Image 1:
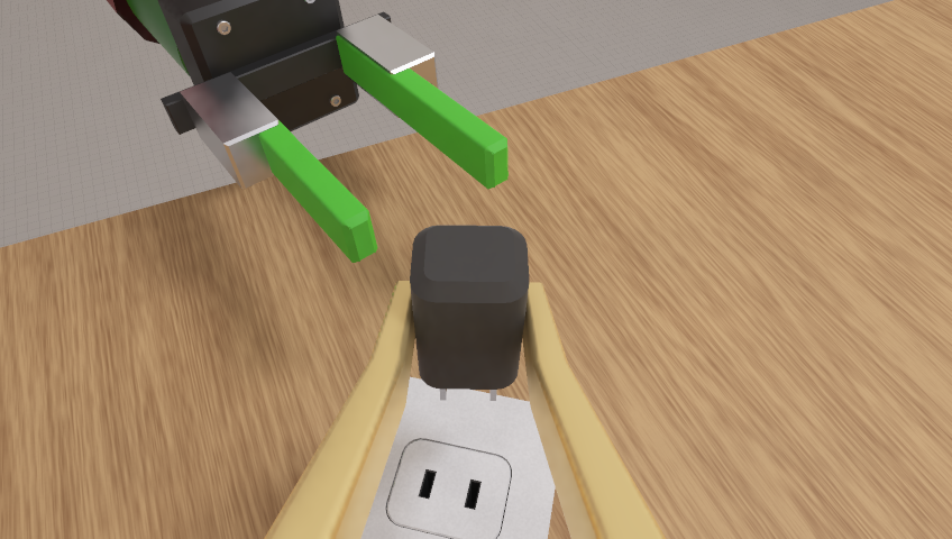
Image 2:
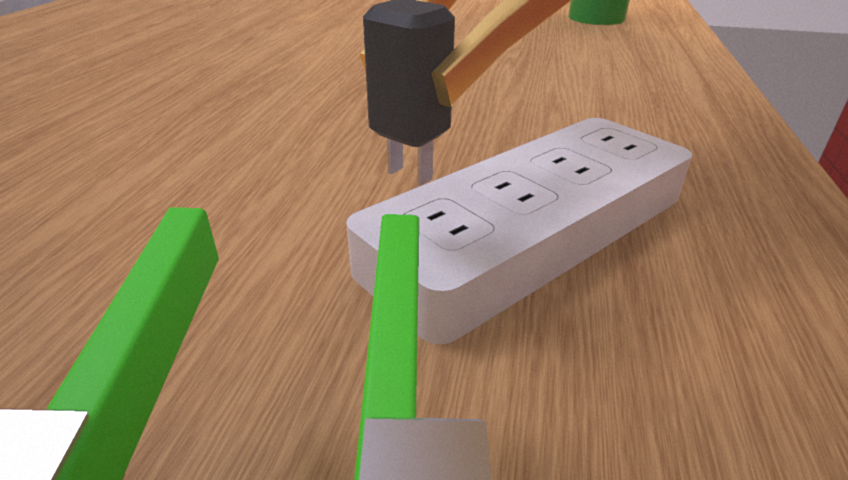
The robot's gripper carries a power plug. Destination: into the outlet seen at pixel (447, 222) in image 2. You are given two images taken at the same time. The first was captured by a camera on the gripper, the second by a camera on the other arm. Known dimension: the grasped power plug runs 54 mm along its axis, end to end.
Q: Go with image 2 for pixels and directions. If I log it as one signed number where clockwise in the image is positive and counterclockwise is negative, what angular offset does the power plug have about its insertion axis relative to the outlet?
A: -12°
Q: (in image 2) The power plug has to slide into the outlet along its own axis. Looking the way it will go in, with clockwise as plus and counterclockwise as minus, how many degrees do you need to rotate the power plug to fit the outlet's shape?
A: +12°
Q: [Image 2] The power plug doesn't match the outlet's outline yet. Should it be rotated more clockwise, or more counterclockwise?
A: It should be rotated more clockwise.
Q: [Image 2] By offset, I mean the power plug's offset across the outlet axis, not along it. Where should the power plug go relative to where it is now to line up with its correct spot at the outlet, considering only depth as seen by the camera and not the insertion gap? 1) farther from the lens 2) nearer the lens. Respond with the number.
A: 1
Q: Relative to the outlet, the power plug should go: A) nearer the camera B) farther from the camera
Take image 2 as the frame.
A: B
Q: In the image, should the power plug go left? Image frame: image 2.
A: No
